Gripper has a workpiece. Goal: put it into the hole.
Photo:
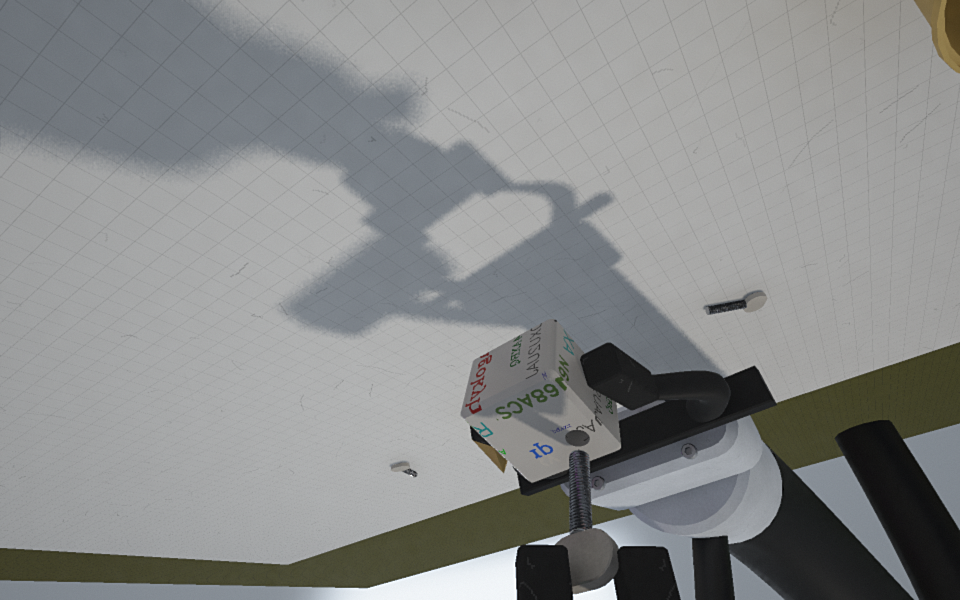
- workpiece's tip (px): (579, 455)
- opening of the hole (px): (577, 438)
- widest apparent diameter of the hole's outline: 25 px
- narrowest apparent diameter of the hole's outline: 17 px
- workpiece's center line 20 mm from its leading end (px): (581, 531)
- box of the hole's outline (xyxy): [565, 429, 589, 446]
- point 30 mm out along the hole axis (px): (579, 553)
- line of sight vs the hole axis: 48°
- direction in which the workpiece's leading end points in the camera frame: [0.14, -0.55, 0.82]
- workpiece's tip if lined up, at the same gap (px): (577, 449)
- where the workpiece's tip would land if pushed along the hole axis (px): (578, 444)

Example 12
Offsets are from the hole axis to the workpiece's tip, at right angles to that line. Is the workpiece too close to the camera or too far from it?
Too far
